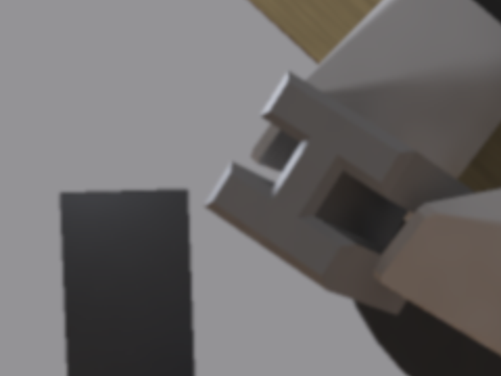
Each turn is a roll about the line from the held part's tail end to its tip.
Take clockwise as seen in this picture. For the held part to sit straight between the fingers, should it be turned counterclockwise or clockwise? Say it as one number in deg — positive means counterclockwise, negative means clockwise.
-9.6
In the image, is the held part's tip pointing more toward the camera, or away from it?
toward
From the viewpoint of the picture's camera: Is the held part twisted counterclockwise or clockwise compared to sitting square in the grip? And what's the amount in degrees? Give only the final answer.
9.6° counterclockwise
